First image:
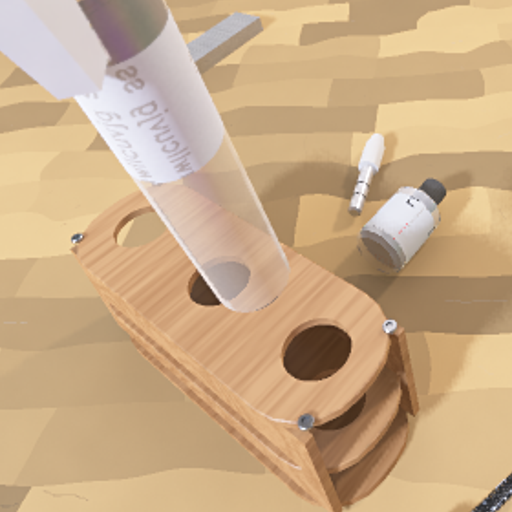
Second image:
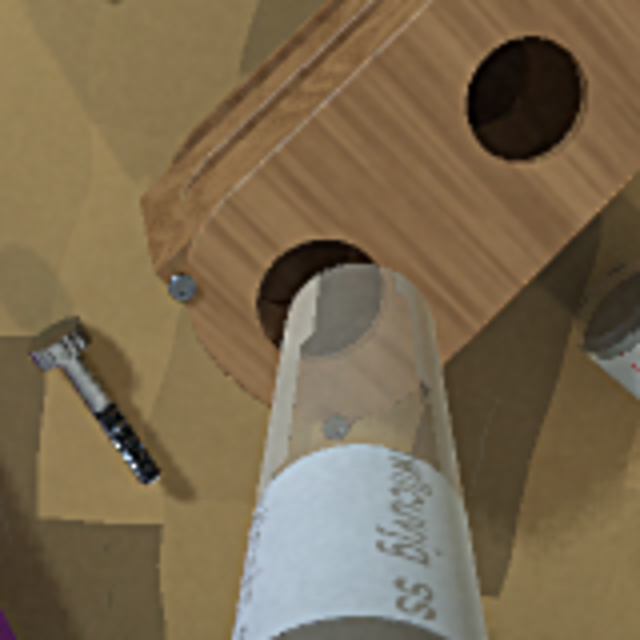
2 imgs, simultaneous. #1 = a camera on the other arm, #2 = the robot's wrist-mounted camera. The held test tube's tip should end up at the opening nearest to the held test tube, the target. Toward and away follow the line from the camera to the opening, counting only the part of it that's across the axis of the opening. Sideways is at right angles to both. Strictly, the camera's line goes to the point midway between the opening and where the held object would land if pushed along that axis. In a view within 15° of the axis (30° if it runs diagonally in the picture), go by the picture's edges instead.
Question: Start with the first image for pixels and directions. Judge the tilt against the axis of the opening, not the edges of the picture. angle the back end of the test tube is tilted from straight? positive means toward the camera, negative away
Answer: +12°
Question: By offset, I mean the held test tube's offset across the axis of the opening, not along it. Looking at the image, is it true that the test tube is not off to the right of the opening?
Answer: Yes
